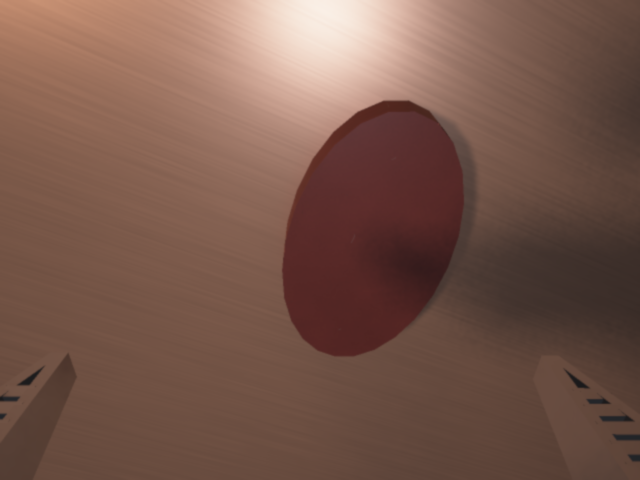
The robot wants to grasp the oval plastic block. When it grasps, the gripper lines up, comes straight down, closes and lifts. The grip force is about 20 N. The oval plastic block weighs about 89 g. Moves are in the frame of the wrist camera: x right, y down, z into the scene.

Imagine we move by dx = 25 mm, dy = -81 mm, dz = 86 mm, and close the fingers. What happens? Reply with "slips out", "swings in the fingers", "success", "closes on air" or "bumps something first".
closes on air
